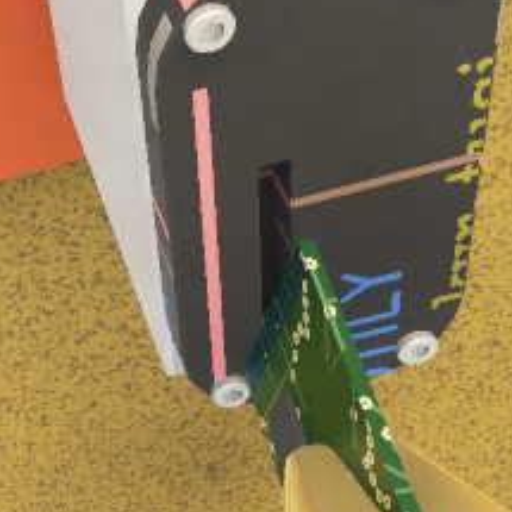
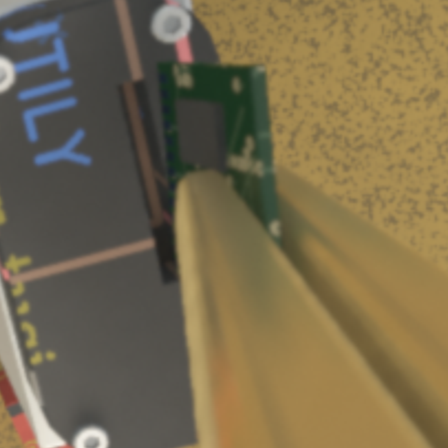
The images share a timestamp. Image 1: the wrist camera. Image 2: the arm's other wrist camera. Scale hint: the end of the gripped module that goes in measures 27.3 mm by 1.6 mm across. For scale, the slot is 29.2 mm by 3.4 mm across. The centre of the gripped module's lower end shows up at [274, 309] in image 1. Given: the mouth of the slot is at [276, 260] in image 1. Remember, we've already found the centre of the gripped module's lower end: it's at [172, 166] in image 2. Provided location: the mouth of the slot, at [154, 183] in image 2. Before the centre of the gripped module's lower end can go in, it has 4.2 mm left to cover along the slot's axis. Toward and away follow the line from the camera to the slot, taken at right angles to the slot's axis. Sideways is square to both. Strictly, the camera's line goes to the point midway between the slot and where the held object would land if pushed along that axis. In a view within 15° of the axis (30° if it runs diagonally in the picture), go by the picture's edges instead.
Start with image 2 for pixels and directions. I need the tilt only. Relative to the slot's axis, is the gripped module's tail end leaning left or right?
Left
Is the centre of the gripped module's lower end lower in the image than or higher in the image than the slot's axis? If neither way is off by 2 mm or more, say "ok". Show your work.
Leading end at [172, 166], slot at [154, 183]
Gap along the axis ≈ 4.2 mm
Pushed straight in, it lands at [161, 157]
Its miss has a component of 26.5 px up in the image
Scale that way ≈ 7.2 px/mm
Offset = 26.5 / 7.2 = 3.7 mm
Answer: Higher
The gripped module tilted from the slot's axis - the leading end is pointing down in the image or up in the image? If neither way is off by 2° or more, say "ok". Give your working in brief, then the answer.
Leading end at [172, 166]
30 mm back along its center line: [259, 194]
If it were straight, that would be at [269, 254]
The difference has a component of 57.3 px up in the image
At about 9.02 px/mm, that's 57.3 / 9.02 = 6.4 mm
Its tail end leans asin(6.4 / 30) = 12° that way, so its leading end points down in the image
Answer: Down
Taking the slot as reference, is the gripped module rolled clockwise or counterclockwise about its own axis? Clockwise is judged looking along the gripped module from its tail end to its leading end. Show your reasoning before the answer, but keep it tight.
Across its leading end, its midline runs from [162, 61] to [182, 271]
Matched to the slot, that would run from [143, 65] to [201, 267]
So it's rolled about 10° clockwise
Answer: Clockwise
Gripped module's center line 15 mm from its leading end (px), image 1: [316, 422]
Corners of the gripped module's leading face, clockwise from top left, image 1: [297, 240], [312, 238], [255, 367], [242, 369]
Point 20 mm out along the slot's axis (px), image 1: [338, 388]
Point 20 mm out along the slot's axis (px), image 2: [210, 237]
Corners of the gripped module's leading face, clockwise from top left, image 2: [156, 62], [168, 61], [188, 270], [175, 271]
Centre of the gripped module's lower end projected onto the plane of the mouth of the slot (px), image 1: [263, 284]
